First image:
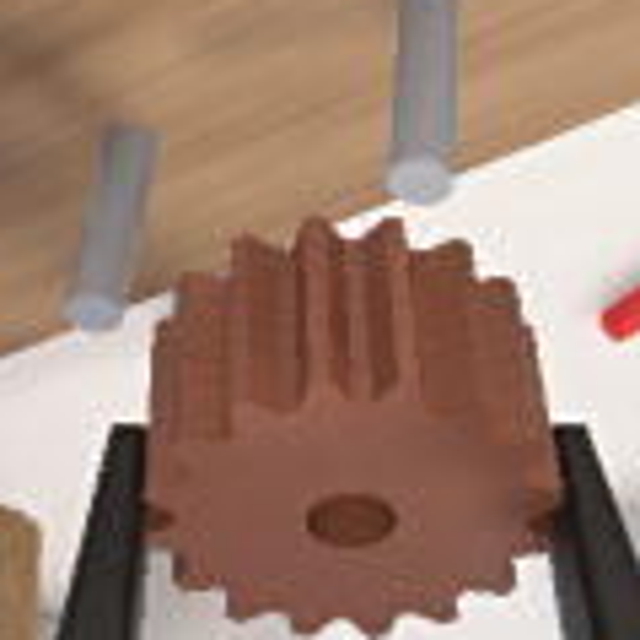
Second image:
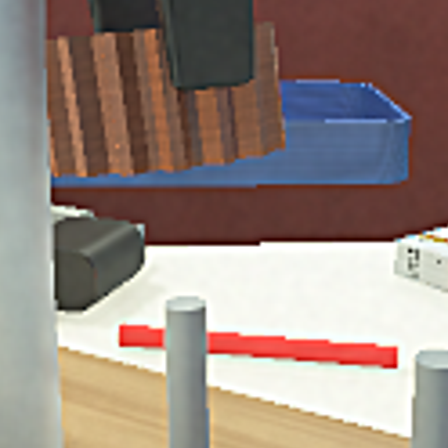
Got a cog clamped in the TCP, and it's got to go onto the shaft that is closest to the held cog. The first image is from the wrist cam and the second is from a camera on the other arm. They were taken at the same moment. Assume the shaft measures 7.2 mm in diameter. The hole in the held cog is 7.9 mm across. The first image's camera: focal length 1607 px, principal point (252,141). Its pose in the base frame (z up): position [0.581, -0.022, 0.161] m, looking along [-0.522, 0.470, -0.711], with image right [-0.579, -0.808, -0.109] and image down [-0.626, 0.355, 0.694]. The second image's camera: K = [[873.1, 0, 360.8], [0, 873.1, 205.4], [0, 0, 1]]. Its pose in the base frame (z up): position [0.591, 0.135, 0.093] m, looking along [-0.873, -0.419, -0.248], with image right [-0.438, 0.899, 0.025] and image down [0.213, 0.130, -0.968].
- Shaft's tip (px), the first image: (421,183)
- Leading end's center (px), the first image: (342,354)
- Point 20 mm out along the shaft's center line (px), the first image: (414,327)
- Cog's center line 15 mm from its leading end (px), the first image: (349,482)
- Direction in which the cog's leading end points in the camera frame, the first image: [0.00, -0.65, 0.76]
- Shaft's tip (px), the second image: (185,303)
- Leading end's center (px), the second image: (170,157)
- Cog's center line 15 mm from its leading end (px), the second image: (158,60)
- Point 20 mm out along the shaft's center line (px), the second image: (182,190)
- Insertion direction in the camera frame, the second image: [-0.02, 0.97, 0.25]
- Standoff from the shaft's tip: 27.1 mm
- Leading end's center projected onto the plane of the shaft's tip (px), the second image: (175,320)
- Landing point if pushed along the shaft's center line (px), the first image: (359,153)
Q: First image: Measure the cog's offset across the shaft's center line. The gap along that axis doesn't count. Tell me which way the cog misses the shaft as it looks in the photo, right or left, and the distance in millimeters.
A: Left, 6.8 millimeters
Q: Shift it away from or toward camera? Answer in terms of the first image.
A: Away
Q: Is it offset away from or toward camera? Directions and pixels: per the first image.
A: Toward
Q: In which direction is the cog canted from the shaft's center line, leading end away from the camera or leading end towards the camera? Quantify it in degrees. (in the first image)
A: Away, 4 deg
